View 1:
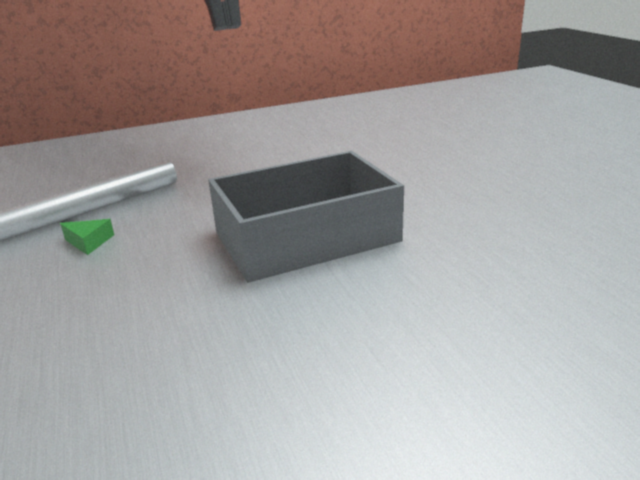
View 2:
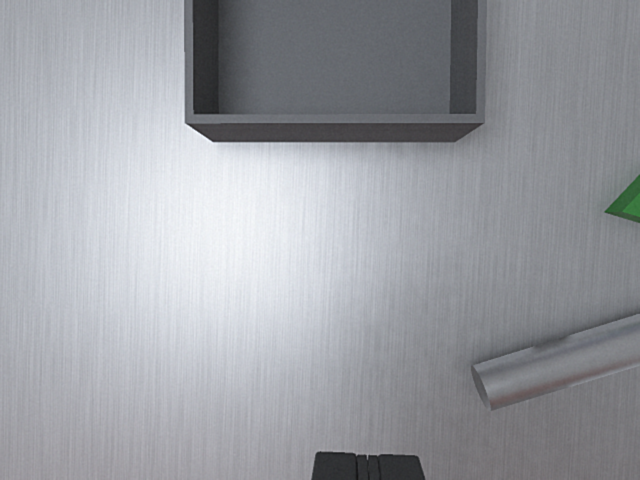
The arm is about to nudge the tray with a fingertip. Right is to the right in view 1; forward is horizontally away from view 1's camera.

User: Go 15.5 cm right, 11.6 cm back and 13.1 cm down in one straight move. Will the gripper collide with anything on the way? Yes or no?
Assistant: Yes
